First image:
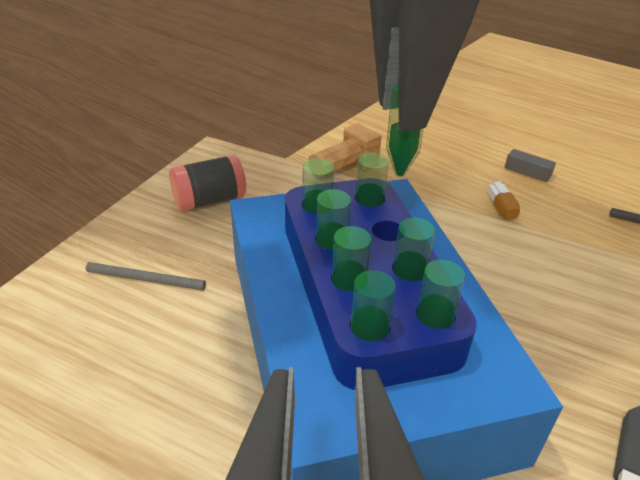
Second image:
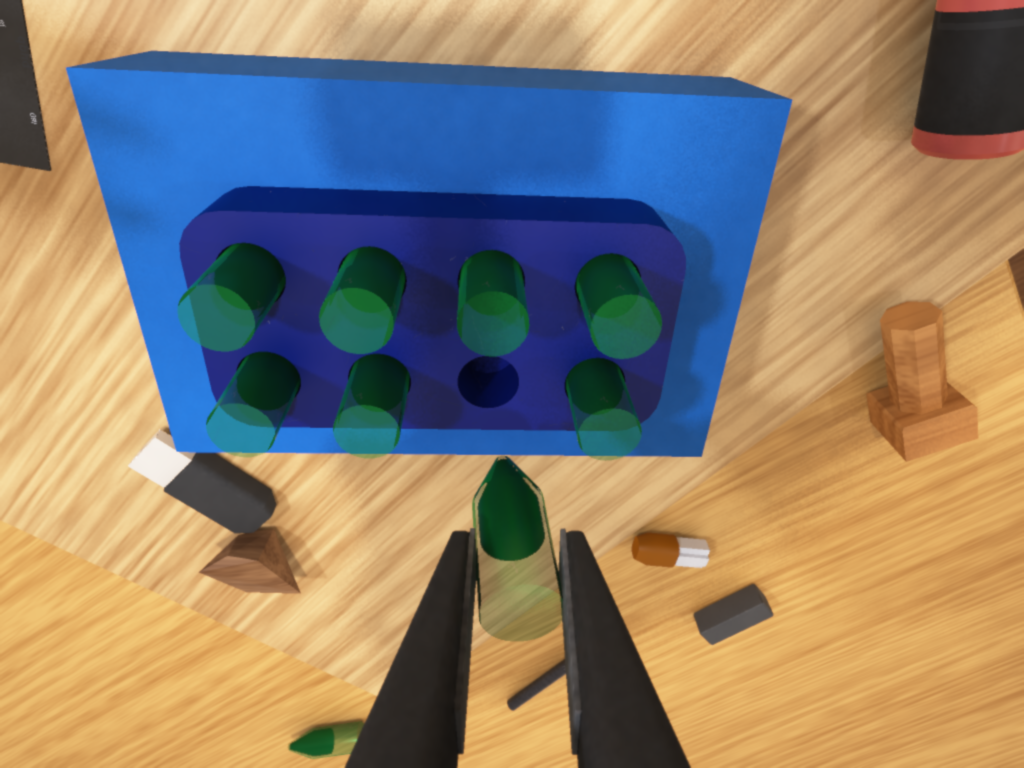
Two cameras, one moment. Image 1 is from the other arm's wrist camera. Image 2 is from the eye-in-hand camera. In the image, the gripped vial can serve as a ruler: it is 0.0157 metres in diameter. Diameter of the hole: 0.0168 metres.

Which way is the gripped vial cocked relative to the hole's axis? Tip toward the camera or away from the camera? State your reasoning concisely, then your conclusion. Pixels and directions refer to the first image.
If it were straight, the gripped vial would be seen about 58° from end-on
It's seen about 61° from end-on
Its back end leans 61 - 58 = 3° away from the camera, so its tip points toward the camera
So: toward
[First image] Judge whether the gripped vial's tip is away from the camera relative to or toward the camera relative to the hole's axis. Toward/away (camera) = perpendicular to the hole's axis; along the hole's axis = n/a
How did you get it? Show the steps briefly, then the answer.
The first image: tip at (399, 175), hole at (388, 230)
The second image: tip at (502, 462), hole at (488, 382)
Let g be the gap along the axis, d the offset away from the first image's camera, and s the offset to the right in the first image
s ≈ 1.9 mm
In the first image it looks 26.3 mm out along the axis: 0.79 g + 0.61 d = 26.3
In the second image it looks 3.0 mm across the axis (right is positive): 0.89 d - 0.46 s = 3.0
Solving: g = 29.9 mm, d = 4.4 mm
So: away
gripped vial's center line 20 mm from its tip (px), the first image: (404, 137)
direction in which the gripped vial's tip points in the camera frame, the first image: [-0.03, 0.81, 0.59]
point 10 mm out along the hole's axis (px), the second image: (488, 402)
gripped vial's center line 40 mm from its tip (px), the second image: (520, 601)
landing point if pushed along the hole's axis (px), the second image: (499, 393)
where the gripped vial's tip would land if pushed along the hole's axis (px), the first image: (393, 226)
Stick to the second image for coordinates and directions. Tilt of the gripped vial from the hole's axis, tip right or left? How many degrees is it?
left, 3 deg
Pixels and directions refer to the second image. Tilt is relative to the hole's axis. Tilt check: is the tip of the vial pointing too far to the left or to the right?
left
